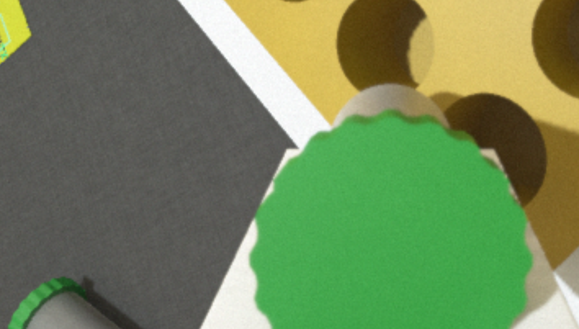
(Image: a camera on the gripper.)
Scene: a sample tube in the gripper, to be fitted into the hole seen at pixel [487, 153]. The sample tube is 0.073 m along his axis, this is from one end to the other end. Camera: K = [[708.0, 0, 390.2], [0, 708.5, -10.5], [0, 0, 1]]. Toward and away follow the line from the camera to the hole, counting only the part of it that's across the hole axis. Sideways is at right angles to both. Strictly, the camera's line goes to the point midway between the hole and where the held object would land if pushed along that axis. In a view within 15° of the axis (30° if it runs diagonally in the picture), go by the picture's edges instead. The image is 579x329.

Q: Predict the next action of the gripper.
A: Tilt the sample tube's back end 11.6° up in the image and 26.0° away from the camera, pivoting on its tip. Move the sample tube 10 mm down in the image and 12 mm toward the camera. Then slide it straight in.
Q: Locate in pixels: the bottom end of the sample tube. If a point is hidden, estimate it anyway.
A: (390, 144)
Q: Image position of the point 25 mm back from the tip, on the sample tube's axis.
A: (390, 170)
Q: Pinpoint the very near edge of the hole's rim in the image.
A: (541, 132)
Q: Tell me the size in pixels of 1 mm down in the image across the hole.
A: 4.4
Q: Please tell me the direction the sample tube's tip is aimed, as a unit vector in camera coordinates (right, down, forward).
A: [0.00, 0.03, 1.00]
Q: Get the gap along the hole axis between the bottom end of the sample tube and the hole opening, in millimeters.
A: 19 mm
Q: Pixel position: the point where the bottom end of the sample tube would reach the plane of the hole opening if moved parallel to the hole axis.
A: (427, 132)
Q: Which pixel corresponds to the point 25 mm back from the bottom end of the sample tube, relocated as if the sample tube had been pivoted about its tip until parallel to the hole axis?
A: (328, 166)
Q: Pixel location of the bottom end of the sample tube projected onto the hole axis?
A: (454, 169)
